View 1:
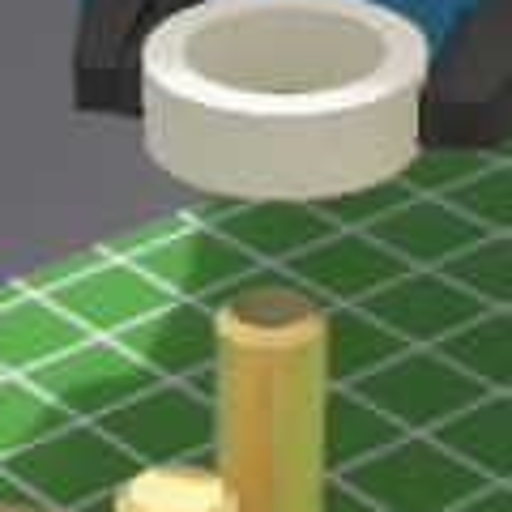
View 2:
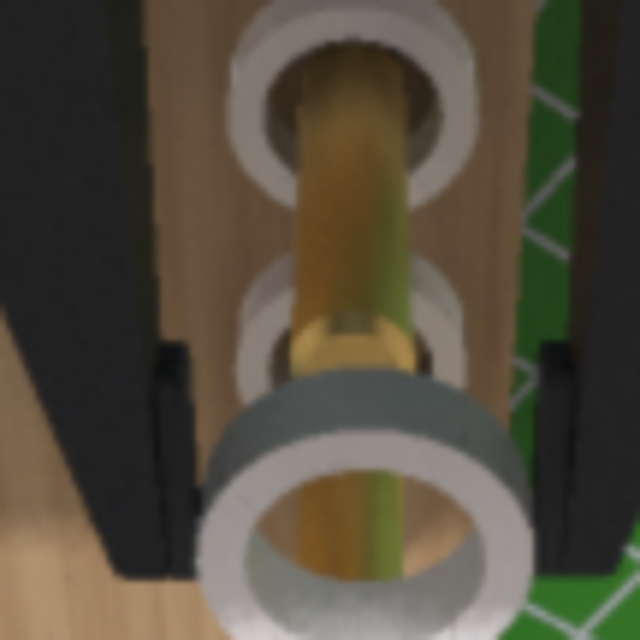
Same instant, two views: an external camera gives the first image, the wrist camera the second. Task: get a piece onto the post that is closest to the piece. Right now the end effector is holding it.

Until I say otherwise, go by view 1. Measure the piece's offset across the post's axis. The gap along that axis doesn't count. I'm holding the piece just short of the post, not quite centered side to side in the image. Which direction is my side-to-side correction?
Leftward.
